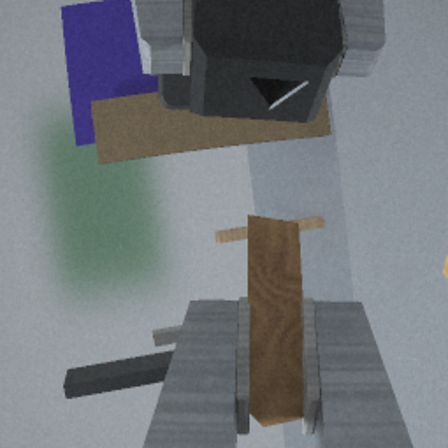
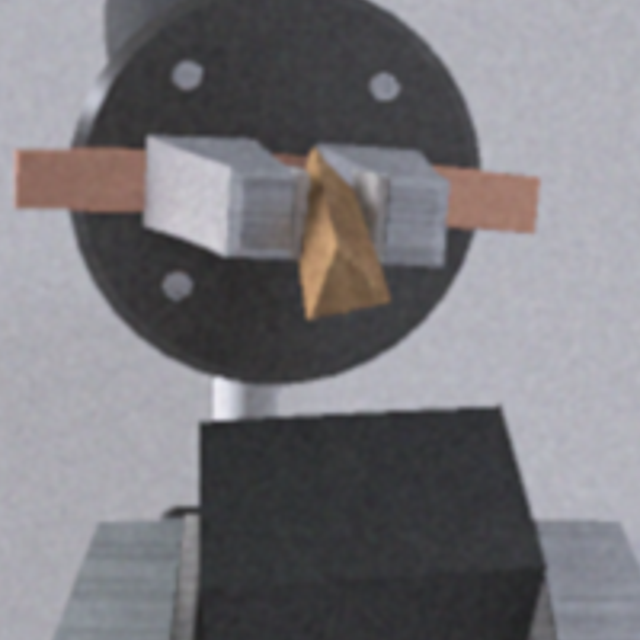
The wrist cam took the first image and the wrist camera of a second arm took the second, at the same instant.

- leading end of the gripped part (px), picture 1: (268, 225)
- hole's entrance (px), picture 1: (274, 90)
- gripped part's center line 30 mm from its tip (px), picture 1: (273, 418)
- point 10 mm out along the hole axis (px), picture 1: (275, 142)
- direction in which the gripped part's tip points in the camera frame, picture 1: [-0.02, -0.91, 0.42]
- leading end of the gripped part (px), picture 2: (345, 289)
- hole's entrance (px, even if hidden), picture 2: (373, 494)
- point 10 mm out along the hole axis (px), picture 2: (361, 414)
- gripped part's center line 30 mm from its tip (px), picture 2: (321, 183)
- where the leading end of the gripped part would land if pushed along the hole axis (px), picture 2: (370, 448)
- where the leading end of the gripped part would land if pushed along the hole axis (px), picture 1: (267, 107)

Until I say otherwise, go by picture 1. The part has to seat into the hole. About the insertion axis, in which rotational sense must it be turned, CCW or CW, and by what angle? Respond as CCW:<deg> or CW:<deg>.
CCW:10

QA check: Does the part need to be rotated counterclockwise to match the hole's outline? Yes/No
Yes

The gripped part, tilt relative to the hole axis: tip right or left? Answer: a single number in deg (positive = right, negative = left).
-1

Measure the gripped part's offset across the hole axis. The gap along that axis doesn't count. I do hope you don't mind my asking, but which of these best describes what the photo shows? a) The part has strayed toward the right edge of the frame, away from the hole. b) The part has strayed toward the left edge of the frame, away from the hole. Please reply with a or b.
b

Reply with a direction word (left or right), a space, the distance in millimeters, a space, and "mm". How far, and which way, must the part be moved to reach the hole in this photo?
right 1.2 mm

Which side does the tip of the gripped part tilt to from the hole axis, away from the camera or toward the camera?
away

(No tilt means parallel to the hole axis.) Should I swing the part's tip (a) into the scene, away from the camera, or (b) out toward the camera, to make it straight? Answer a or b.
b

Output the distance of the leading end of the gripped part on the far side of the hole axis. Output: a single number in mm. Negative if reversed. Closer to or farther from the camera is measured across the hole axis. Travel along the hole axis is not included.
5.2

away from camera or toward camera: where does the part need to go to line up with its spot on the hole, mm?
toward camera, 5.2 mm

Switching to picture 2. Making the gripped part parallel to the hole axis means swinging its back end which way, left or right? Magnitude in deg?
right, 1 degree

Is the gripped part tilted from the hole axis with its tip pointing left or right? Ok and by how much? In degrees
right, 1 degree
